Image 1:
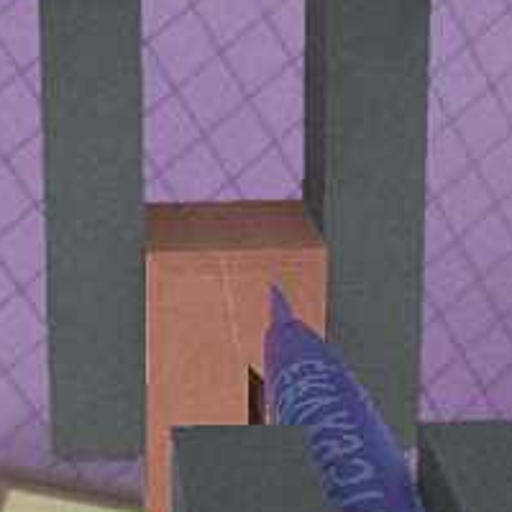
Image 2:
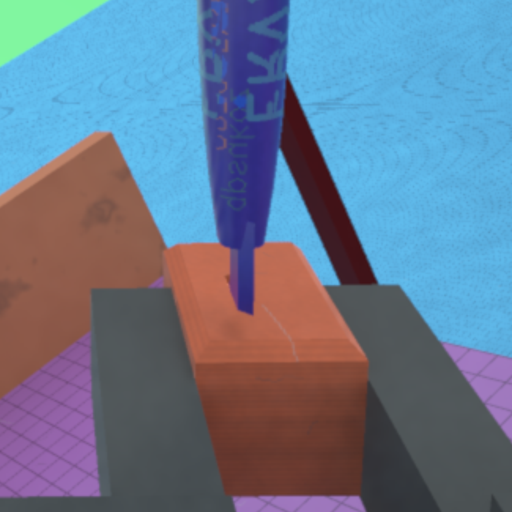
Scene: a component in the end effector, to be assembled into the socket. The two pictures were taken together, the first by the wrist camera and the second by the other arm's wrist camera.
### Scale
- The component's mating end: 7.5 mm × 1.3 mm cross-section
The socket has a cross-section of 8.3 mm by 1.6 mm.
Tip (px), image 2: (240, 300)
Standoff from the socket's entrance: 2 mm
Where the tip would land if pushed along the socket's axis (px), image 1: (273, 309)
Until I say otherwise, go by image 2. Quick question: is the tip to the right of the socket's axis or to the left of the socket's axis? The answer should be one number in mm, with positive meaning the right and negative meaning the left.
0
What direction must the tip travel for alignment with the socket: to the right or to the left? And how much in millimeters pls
0 mm
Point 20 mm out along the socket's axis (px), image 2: (241, 103)
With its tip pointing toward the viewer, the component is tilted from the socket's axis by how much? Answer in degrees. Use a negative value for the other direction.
-1
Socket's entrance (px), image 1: (257, 406)
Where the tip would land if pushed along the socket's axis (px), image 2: (239, 323)
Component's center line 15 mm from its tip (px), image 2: (241, 154)
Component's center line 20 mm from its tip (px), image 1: (316, 414)
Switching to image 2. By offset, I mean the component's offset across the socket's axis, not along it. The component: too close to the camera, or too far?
Too close
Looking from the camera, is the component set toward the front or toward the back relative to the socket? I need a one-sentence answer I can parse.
It is set toward the front.
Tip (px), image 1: (276, 319)
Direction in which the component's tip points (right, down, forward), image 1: [0.02, -0.27, 0.96]
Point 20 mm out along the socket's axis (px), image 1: (288, 510)
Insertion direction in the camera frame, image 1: [0.04, -0.28, 0.96]
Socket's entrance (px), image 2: (236, 285)
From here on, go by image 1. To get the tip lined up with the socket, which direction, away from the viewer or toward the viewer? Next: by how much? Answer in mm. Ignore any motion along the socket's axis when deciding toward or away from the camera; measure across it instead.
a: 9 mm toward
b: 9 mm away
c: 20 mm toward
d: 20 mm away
b
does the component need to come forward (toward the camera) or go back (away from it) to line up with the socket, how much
back, 9 mm
